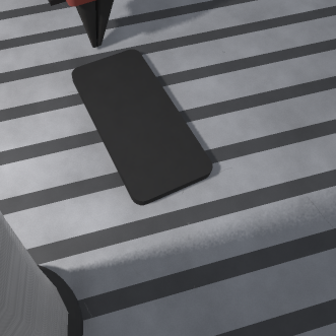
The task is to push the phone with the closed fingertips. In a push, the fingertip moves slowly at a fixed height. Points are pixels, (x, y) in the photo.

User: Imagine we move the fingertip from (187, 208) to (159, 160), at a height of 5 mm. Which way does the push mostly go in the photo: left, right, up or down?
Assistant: up

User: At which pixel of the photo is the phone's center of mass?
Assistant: (136, 118)

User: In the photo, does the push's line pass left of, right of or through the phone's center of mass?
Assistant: Through it

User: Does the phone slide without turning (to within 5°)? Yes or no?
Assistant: Yes
